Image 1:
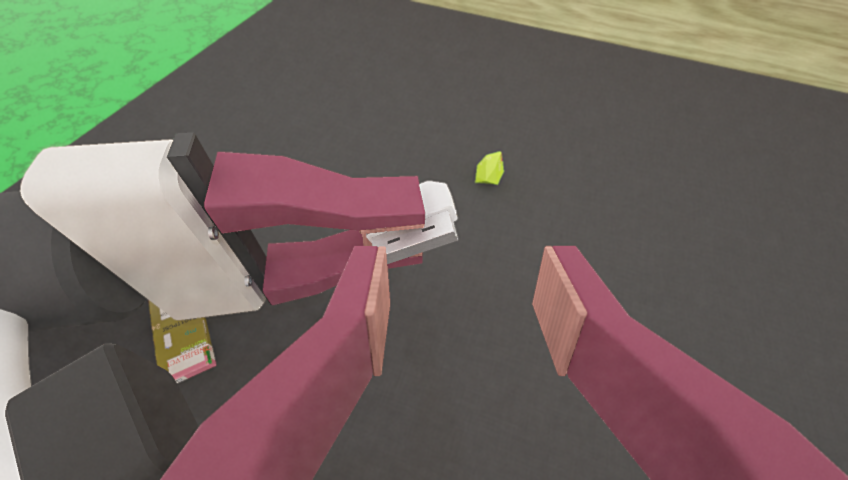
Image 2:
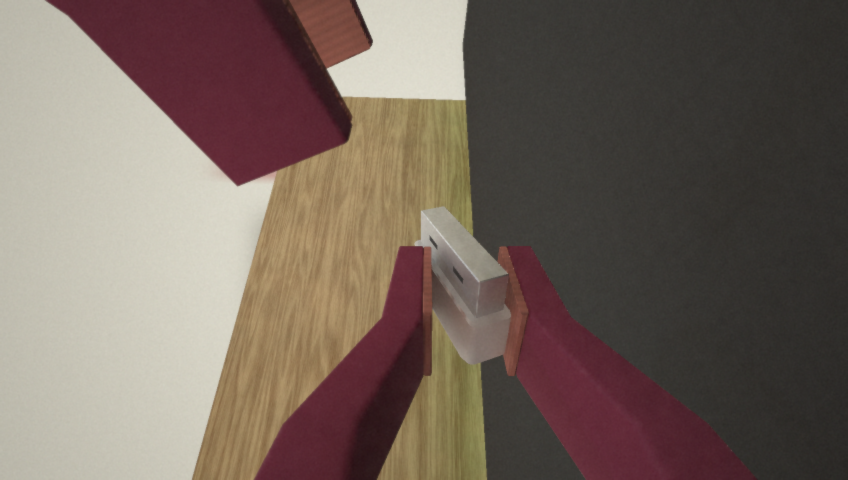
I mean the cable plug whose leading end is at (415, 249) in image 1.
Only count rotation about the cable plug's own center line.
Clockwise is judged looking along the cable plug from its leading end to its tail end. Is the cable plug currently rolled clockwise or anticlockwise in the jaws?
anticlockwise
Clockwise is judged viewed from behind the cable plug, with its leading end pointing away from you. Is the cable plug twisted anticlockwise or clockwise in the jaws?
clockwise
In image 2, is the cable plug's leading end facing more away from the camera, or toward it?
toward
